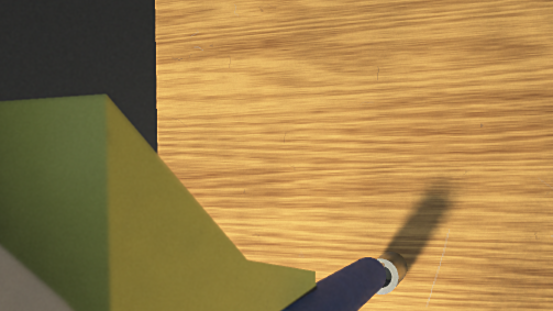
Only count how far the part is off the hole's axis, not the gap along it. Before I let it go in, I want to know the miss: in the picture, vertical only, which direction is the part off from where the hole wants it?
Up
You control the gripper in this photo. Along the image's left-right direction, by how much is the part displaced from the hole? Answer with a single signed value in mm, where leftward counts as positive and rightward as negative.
-12 mm
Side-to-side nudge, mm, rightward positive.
-12 mm
